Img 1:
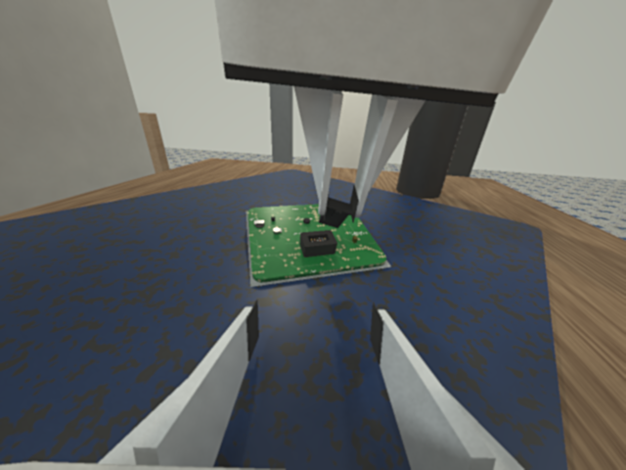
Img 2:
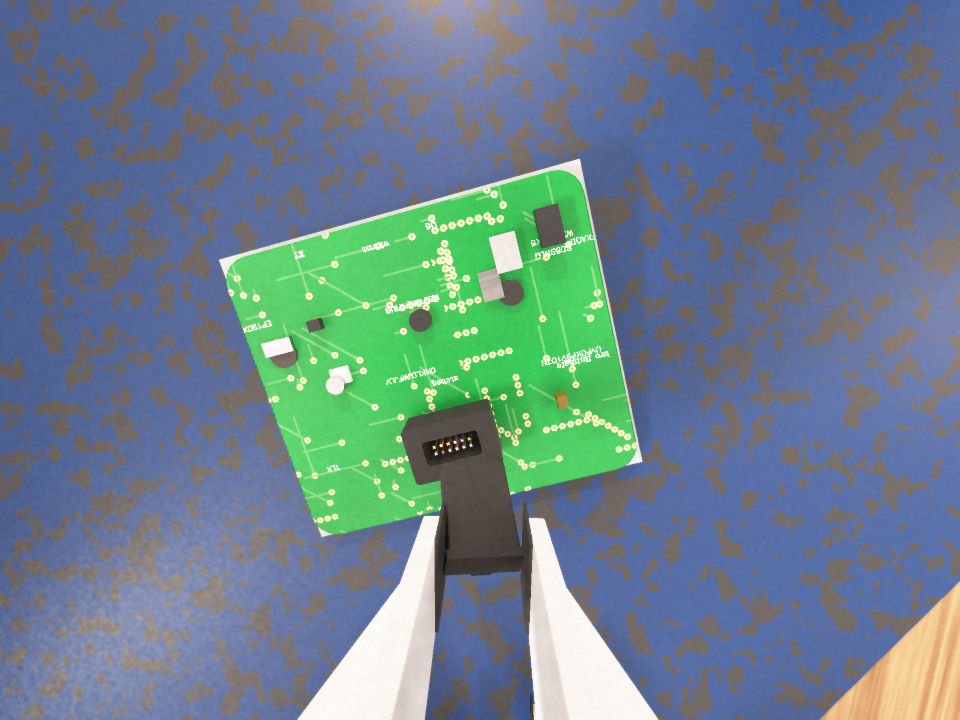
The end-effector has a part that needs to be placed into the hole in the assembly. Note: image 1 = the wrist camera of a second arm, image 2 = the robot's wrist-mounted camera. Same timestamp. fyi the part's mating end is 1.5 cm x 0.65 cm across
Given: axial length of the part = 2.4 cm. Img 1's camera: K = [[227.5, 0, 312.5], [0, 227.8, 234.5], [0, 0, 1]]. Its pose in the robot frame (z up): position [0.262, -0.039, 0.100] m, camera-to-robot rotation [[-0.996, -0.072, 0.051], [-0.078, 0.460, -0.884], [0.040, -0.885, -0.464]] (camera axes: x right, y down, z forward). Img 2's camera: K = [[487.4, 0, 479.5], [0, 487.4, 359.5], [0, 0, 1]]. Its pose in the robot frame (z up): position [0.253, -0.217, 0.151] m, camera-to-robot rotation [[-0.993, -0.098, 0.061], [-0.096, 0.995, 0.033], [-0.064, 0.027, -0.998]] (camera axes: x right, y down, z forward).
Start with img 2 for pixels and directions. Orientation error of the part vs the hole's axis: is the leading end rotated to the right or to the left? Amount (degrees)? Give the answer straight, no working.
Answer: 11° left

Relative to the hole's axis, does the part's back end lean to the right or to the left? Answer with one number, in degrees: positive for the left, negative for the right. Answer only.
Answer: -11

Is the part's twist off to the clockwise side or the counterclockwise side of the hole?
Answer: clockwise

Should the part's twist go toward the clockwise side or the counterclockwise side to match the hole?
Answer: counterclockwise

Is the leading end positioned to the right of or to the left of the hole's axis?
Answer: right

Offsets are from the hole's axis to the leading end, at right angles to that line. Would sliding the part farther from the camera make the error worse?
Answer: No

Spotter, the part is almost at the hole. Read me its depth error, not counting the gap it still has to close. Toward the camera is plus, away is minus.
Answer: +1.4 mm

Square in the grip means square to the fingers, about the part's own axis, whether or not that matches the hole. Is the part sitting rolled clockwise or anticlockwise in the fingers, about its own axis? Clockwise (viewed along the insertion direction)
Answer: clockwise

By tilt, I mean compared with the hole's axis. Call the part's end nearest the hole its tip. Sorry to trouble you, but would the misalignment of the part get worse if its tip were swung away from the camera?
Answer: No
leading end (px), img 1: (329, 222)
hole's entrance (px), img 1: (318, 237)
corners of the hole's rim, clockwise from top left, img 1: (307, 235), (327, 234), (330, 239), (309, 242)
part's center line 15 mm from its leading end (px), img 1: (335, 212)
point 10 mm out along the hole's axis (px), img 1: (320, 227)
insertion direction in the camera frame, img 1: [-0.09, 0.78, 0.62]
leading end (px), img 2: (471, 469)
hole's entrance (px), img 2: (452, 448)
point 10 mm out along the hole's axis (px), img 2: (449, 464)
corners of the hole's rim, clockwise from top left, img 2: (421, 443), (476, 429), (483, 453), (428, 466)
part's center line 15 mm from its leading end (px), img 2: (479, 525)
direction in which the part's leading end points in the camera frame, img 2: [-0.12, -0.66, 0.74]
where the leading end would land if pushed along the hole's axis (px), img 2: (473, 446)
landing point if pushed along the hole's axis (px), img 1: (326, 237)

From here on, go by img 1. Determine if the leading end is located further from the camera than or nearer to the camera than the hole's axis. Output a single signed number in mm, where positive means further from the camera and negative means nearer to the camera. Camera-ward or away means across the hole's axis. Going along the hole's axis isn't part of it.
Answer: 1.5

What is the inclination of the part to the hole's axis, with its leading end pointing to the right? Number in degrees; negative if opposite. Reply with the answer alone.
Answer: -11
